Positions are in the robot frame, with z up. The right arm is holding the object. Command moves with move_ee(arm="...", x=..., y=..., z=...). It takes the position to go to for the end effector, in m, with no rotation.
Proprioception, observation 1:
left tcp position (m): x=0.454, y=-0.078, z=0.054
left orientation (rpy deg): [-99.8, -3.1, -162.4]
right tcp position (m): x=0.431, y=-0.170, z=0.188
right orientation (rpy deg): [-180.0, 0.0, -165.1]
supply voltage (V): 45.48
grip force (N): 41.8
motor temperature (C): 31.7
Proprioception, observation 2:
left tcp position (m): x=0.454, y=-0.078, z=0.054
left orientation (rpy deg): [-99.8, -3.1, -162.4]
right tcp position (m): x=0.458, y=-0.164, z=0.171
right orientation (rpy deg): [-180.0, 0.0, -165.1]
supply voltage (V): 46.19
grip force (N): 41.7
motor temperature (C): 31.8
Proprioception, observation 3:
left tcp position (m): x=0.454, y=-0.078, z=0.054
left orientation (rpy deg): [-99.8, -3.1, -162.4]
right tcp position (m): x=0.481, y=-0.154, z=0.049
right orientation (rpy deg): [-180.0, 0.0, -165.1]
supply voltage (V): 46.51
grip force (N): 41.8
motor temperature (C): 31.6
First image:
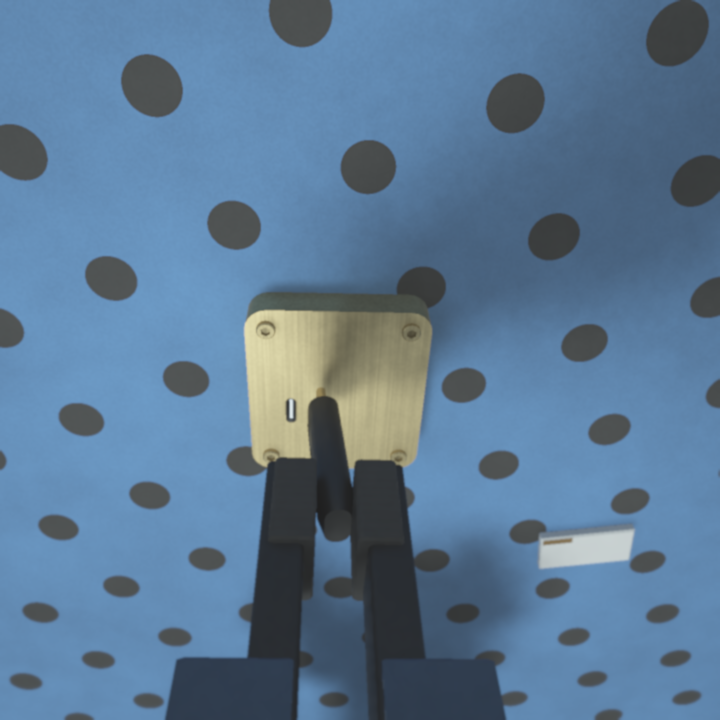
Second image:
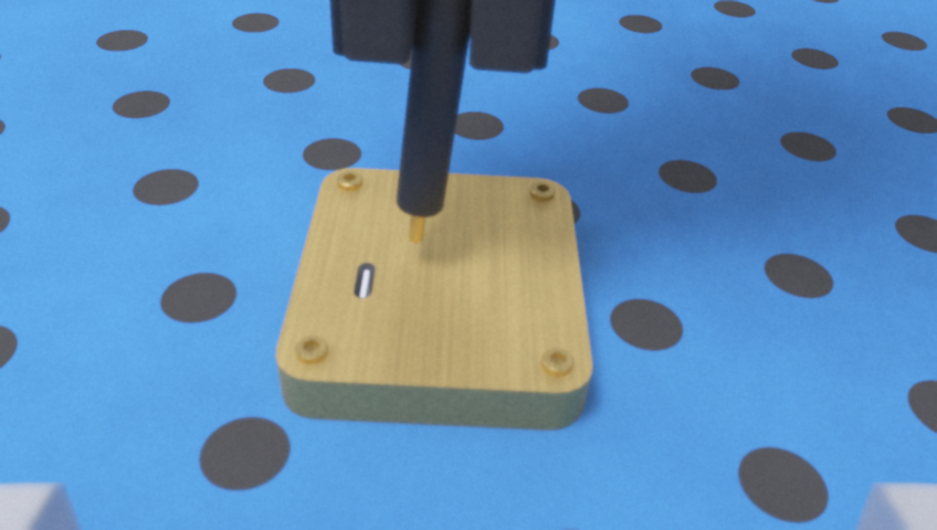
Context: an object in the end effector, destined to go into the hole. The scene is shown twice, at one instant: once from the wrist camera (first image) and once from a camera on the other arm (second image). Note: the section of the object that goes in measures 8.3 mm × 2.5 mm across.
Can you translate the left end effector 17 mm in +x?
move_ee(arm="left", x=0.471, y=-0.078, z=0.054)
